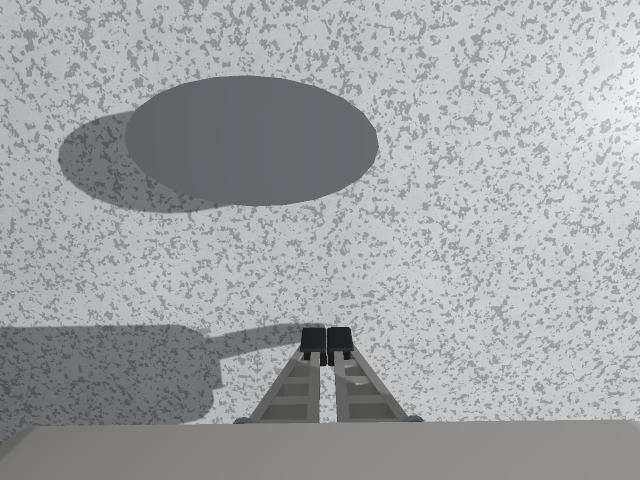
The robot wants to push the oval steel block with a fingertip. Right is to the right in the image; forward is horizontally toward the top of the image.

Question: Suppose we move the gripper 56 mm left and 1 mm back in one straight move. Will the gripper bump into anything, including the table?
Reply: No.
